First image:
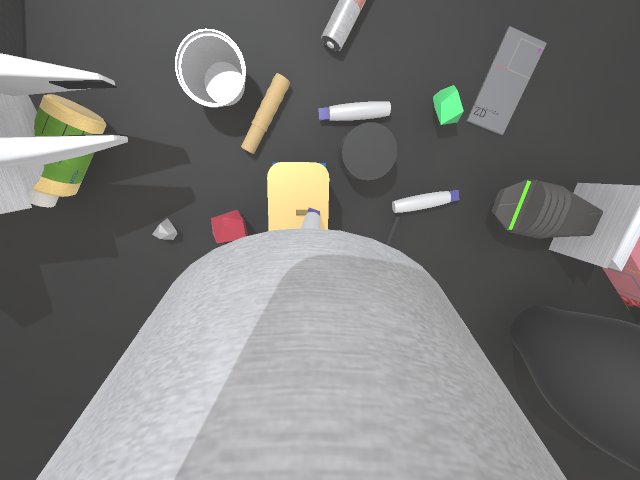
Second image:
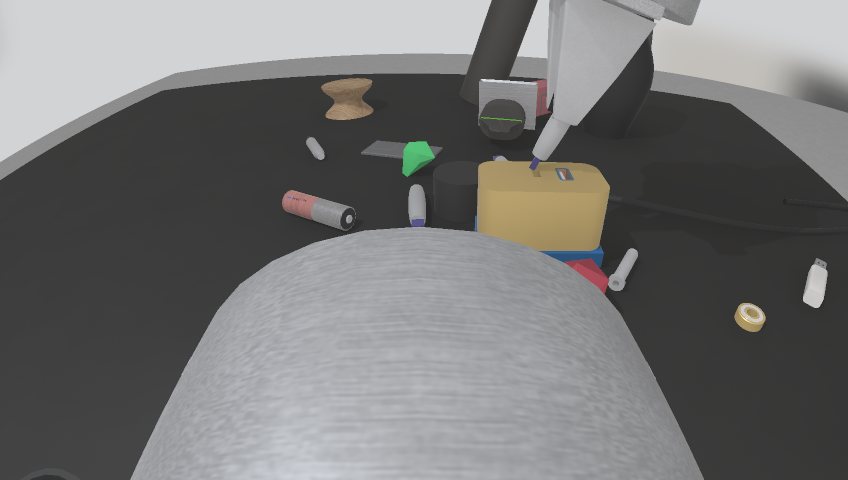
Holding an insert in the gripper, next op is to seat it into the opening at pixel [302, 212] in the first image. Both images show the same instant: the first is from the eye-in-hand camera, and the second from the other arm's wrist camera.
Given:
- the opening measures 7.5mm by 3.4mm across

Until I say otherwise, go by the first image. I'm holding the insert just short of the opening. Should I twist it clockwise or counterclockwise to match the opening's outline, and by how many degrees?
Counterclockwise, 19 degrees.
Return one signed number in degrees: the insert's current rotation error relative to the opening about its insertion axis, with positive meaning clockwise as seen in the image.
19
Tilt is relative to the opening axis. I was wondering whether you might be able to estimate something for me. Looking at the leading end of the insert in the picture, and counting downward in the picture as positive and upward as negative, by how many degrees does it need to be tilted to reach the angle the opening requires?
+24°
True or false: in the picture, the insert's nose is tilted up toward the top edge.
True
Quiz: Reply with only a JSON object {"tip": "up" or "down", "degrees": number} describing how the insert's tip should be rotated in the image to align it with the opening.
{"tip": "down", "degrees": 24}
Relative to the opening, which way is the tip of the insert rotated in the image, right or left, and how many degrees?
Right, 7 degrees
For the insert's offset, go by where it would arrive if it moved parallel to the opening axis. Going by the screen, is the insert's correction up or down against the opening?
The correction is down on the screen.
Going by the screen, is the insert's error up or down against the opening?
The error is up on the screen.
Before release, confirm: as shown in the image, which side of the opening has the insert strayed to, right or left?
Right
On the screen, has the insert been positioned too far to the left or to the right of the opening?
It has been positioned too far to the right.
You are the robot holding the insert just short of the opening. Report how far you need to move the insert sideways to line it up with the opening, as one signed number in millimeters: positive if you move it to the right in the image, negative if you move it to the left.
-6.4 mm
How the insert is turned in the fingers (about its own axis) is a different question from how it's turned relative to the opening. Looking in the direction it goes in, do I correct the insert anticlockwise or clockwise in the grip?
anticlockwise
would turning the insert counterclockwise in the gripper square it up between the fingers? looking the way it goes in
yes
